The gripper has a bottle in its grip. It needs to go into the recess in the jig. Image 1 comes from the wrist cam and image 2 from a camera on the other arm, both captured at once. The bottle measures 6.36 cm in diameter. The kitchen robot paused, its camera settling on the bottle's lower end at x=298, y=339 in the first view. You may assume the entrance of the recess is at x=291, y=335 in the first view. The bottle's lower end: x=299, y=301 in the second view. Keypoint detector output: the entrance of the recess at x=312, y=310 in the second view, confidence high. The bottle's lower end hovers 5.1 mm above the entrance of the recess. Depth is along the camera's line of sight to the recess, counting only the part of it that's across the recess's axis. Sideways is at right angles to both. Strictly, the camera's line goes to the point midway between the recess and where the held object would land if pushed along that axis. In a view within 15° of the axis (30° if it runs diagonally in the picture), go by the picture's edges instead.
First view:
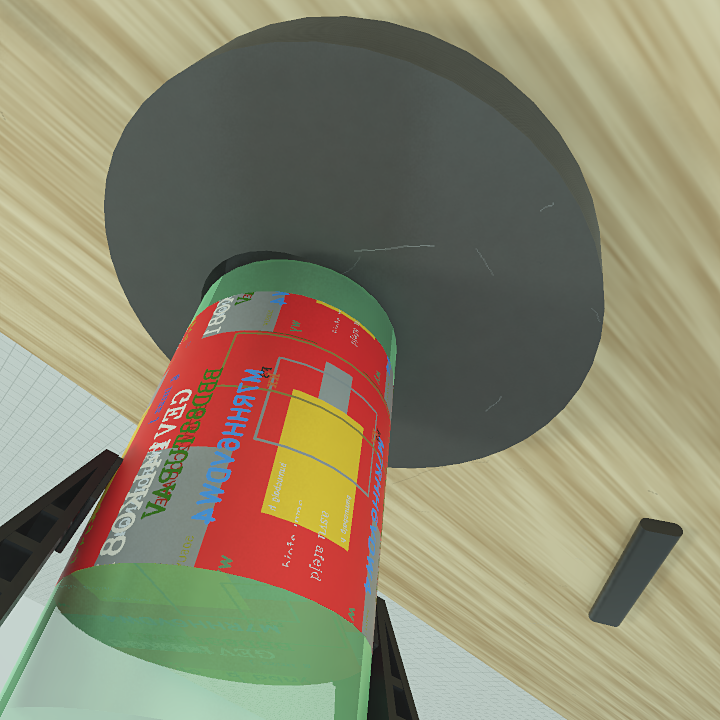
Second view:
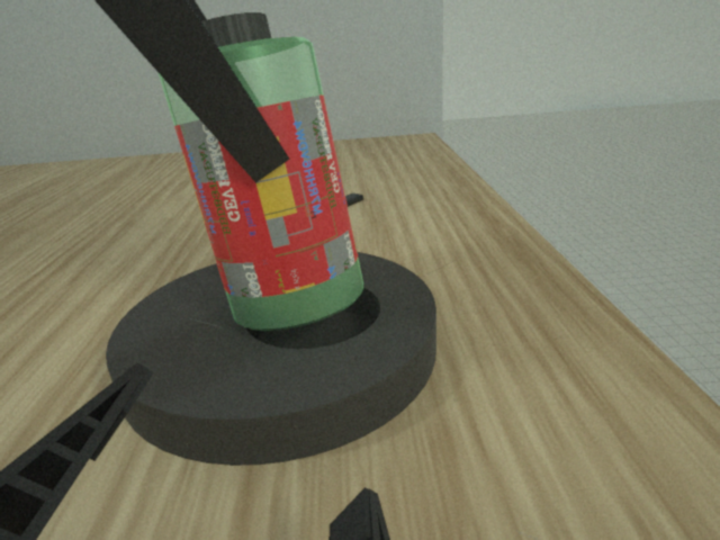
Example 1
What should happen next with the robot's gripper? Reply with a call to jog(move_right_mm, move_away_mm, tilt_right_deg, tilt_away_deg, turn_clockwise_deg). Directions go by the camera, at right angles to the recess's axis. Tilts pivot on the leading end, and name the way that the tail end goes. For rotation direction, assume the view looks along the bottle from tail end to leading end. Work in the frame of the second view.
jog(5.7, -1.3, 7, -7, 0)
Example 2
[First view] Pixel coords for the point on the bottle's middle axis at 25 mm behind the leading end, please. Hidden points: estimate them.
x=281, y=397
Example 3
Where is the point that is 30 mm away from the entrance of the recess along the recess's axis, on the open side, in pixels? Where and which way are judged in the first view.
x=256, y=401
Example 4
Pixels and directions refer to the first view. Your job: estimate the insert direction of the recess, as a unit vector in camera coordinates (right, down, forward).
[0.27, -0.68, 0.68]
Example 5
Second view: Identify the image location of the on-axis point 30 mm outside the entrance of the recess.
x=306, y=253
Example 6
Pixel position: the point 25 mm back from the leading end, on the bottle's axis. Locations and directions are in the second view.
x=287, y=252
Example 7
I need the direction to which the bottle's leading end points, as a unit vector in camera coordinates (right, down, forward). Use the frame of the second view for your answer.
[0.20, 0.93, 0.32]
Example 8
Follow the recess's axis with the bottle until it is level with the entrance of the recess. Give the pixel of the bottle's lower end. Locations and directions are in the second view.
x=301, y=310
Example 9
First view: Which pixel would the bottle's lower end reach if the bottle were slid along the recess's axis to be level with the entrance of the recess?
x=303, y=329
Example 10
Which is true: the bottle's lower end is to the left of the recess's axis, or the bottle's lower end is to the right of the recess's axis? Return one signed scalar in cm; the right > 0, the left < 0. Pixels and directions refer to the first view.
0.25
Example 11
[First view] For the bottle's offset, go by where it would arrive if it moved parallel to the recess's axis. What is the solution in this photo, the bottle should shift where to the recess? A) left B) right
A
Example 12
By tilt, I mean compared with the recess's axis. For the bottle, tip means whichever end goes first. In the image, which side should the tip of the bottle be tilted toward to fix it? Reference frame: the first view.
Right
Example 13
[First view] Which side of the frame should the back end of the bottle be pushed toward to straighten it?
Left
